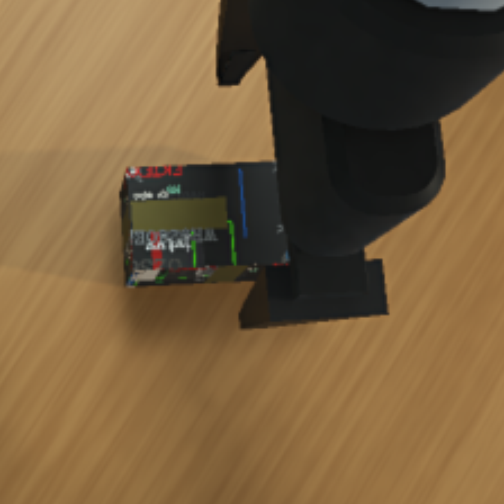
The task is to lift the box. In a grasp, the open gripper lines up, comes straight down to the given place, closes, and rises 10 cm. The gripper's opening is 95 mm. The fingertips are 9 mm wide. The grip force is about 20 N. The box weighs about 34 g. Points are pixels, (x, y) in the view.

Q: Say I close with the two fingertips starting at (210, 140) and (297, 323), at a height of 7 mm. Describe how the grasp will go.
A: It's held firmly, and lifts cleanly.
